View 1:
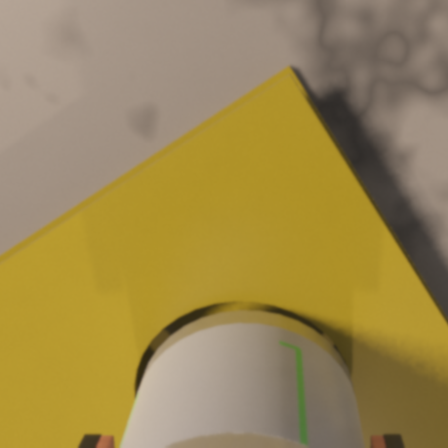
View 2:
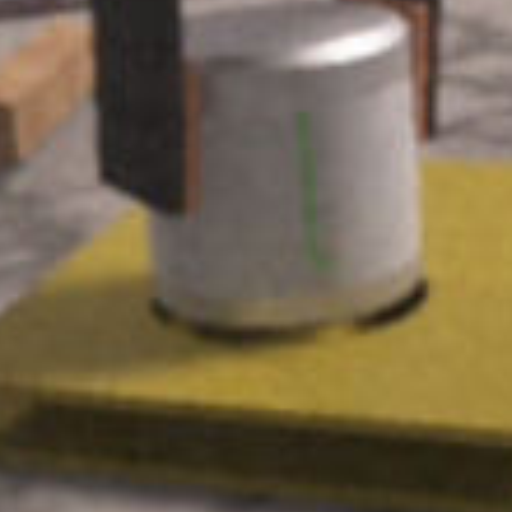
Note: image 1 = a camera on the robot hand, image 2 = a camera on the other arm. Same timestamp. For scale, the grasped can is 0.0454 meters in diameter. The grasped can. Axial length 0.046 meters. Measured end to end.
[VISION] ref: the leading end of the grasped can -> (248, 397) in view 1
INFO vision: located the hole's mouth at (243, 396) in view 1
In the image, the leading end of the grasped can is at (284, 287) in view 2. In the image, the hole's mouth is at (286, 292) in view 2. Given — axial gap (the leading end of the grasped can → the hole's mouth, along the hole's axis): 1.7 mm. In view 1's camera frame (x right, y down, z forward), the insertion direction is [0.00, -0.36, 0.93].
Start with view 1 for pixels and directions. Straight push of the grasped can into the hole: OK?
No. Move the grasped can 1.1 mm to the left and 1.3 mm away from the viewer. Then slide it straight in.
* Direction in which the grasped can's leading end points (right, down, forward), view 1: [-0.01, -0.36, 0.93]
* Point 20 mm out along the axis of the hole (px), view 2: (278, 182)
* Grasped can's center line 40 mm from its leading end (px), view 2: (266, 59)
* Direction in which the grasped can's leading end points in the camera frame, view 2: [0.13, 0.95, 0.28]
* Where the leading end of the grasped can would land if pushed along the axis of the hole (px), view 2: (285, 296)
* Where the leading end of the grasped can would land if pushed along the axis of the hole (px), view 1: (248, 391)

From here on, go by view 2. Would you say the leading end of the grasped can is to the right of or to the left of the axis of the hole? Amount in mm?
Left, 0.2 mm
